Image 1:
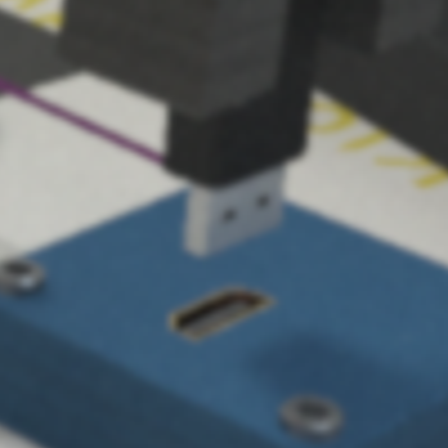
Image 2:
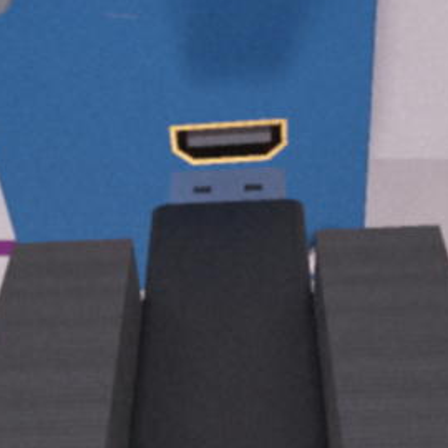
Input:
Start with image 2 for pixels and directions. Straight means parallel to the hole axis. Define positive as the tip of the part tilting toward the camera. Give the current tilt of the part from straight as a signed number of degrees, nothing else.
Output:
2
